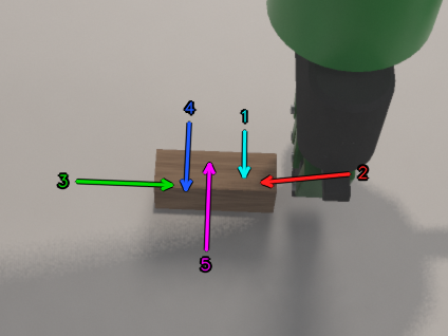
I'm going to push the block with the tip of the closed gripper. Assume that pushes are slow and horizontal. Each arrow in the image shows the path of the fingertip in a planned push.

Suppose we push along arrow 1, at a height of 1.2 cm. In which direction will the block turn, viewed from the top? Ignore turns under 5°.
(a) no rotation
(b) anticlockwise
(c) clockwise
c

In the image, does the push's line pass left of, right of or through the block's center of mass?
Right of it

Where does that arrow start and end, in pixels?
From (244, 131) to (244, 176)
